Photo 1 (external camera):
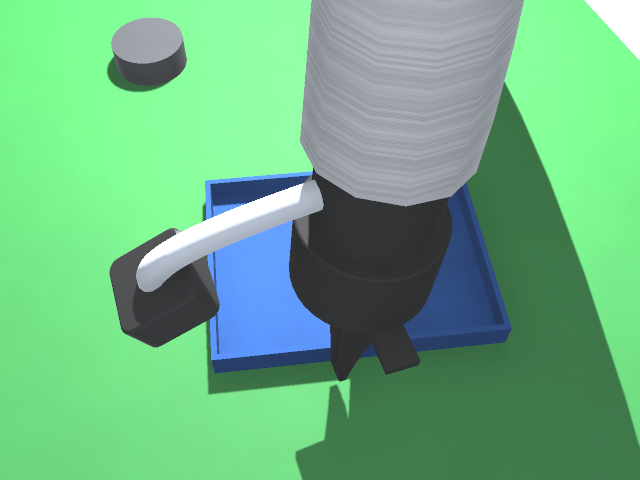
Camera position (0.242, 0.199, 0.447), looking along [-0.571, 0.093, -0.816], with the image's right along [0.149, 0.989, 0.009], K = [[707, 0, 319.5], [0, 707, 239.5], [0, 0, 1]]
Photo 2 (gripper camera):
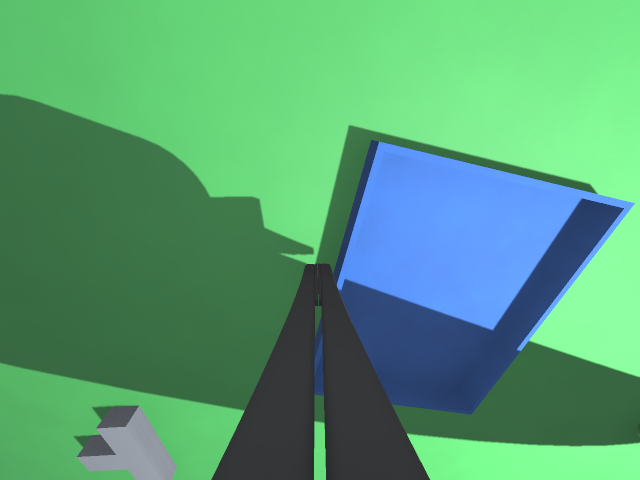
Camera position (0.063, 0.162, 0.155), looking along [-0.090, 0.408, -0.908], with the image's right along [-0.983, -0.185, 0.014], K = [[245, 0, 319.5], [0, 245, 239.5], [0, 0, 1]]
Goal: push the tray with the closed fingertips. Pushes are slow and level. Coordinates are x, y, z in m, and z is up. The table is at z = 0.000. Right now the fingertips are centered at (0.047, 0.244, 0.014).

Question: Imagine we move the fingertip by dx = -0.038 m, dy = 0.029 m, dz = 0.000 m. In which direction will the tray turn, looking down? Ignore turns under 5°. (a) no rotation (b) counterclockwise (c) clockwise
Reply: b
